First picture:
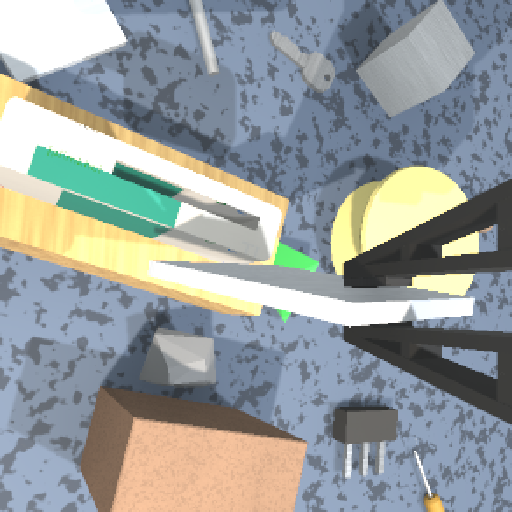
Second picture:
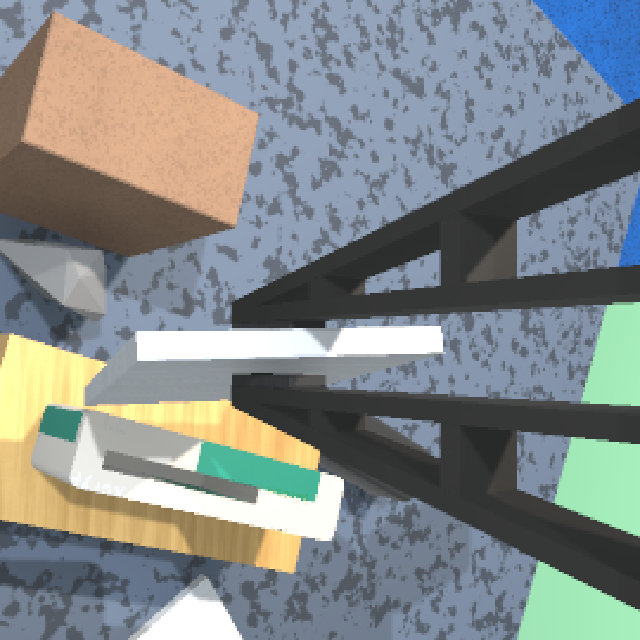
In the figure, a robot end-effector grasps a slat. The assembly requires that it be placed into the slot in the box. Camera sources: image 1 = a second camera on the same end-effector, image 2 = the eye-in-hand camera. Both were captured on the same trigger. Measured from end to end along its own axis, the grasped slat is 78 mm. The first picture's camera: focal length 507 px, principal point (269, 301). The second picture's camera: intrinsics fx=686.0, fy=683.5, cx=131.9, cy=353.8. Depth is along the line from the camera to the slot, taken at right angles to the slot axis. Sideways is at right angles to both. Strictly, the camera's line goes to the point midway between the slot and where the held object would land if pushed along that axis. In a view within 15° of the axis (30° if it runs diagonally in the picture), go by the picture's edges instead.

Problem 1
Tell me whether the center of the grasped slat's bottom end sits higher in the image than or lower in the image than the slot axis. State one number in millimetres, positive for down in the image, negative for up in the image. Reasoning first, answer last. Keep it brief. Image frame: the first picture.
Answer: Leading end at (218, 269), slot at (190, 197)
Gap along the axis ≈ 9.1 mm
Pushed straight in, it lands at (209, 271)
Its miss has a component of 75.5 px down in the image
Scale that way ≈ 2.85 px/mm
Offset = 75.5 / 2.85 = 26.5 mm
Answer: 26.5
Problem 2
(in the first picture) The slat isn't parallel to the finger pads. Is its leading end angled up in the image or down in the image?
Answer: up
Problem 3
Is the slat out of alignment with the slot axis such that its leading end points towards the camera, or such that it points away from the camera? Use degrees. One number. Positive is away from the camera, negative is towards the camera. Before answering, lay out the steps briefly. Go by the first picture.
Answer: Leading end at (218, 269)
50 mm back along its center line: (330, 291)
If it were straight, that would be at (290, 258)
The difference has a component of 33.5 px away from the camera
At about 3.27 px/mm, that's 33.5 / 3.27 = 10.2 mm
Its rear end leans asin(10.2 / 50) = 12° that way, so its leading end points towards the camera
Answer: -12
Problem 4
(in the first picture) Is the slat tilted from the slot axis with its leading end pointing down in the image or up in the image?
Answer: up
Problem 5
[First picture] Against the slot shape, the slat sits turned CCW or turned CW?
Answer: CCW
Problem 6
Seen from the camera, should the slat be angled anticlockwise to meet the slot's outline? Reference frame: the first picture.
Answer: No
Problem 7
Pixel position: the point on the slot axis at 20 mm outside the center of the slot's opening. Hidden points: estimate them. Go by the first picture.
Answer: (210, 186)
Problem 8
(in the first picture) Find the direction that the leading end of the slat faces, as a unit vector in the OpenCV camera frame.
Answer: [-0.69, -0.17, 0.71]
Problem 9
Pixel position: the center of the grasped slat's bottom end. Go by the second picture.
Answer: (181, 393)
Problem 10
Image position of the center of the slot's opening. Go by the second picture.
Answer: (185, 478)
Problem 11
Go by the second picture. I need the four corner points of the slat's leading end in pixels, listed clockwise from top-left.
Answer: (83, 388), (273, 381), (275, 398), (84, 406)
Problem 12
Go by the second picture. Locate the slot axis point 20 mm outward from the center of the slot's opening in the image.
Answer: (224, 491)
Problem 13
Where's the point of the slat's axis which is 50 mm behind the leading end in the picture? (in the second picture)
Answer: (241, 367)
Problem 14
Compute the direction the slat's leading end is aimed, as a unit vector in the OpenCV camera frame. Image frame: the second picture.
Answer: [-0.18, 0.17, 0.97]
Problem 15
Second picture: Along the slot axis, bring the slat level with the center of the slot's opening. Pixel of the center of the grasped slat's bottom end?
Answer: (165, 392)
